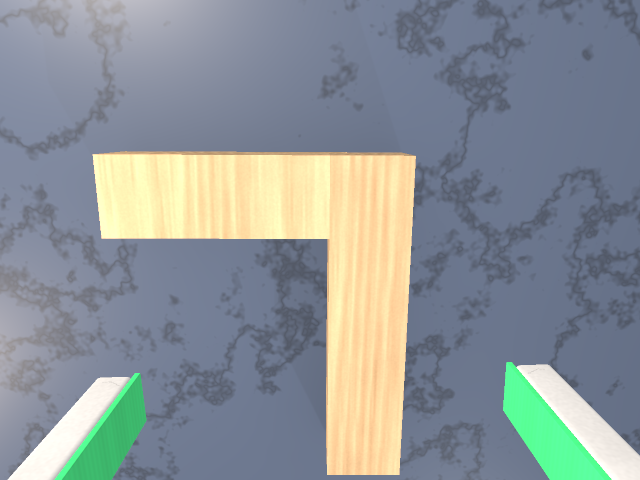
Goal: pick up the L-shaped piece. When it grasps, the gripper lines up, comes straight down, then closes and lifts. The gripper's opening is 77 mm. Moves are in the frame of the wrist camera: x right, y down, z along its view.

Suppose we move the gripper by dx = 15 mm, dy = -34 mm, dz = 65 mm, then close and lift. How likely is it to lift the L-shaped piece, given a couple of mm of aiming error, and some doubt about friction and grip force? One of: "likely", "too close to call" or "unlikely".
too close to call

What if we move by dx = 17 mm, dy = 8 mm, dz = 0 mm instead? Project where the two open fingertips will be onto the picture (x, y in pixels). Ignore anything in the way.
[221, 436] and [582, 425]

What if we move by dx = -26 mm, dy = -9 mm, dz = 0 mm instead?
[24, 354] and [384, 343]

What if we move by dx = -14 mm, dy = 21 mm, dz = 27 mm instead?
[131, 438] and [413, 430]

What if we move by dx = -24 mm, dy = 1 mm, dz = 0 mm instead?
[29, 403] and [390, 392]

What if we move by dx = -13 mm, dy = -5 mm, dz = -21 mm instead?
[19, 410] and [480, 396]

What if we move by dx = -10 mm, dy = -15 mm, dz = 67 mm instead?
[186, 290] and [400, 284]
